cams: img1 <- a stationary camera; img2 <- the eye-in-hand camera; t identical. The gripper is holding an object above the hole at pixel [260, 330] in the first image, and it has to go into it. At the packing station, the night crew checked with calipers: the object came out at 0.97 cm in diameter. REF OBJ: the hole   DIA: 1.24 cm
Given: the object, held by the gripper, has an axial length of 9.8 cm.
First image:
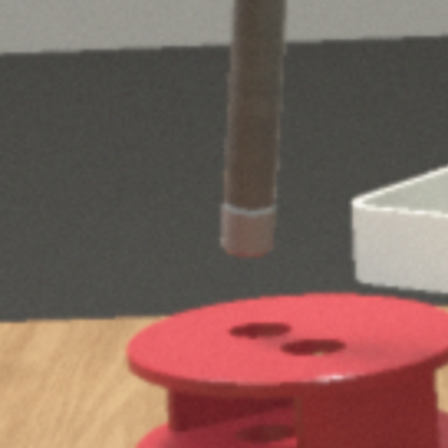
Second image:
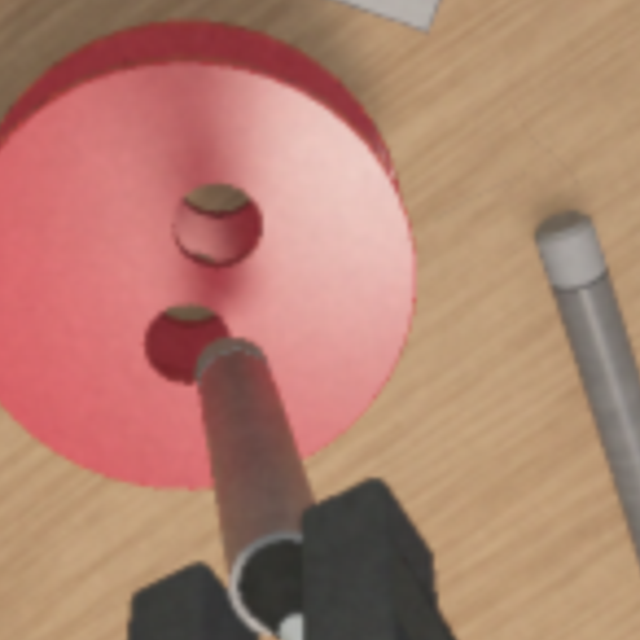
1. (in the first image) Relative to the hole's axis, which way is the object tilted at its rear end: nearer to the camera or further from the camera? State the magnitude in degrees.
Nearer, 10°
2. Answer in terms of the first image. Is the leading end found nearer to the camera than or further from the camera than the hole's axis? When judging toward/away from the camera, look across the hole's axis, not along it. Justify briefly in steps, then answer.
The first image: leading end at (246, 249), hole at (260, 330)
The second image: leading end at (232, 371), hole at (187, 344)
Let g be the gap along the axis, d the offset away from the first image's camera, and s the offset to the right in the first image
s ≈ -1.6 mm
In the first image it looks 15.1 mm out along the axis: 0.97 g + 0.25 d = 15.1
In the second image it looks 5.9 mm across the axis (right is positive): -0.68 d - 0.73 s = 5.9
Solving: g = 17.4 mm, d = -7.0 mm
So: Nearer
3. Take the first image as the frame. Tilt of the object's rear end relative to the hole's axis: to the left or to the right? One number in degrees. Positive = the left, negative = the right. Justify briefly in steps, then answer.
Leading end at (246, 249)
30 mm back along its center line: (255, 97)
If it were straight, that would be at (237, 89)
The difference has a component of 17.5 px to the right
At about 5.47 px/mm, that's 17.5 / 5.47 = 3.2 mm
Its rear end leans asin(3.2 / 30) = 6° that way, so its leading end points to the left
So: -6
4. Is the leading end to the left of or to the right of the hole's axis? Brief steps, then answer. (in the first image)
Leading end at (246, 249), hole at (260, 330)
Gap along the axis ≈ 17.4 mm
Pushed straight in, it lands at (252, 339)
Its miss has a component of 8.3 px to the left
Scale that way ≈ 5.31 px/mm
Offset = 8.3 / 5.31 = 1.6 mm
So: Left
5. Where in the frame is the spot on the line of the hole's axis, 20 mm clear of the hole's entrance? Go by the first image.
(254, 227)
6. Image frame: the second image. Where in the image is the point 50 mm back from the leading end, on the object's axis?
(259, 479)
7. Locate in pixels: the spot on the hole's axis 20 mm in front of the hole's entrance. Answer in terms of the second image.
(185, 406)
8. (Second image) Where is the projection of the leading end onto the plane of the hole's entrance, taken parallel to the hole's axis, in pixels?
(231, 319)
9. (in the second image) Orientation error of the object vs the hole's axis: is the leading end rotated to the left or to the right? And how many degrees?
Left, 3°
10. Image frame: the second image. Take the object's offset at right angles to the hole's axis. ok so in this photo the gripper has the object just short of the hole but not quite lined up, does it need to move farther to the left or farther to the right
farther to the left
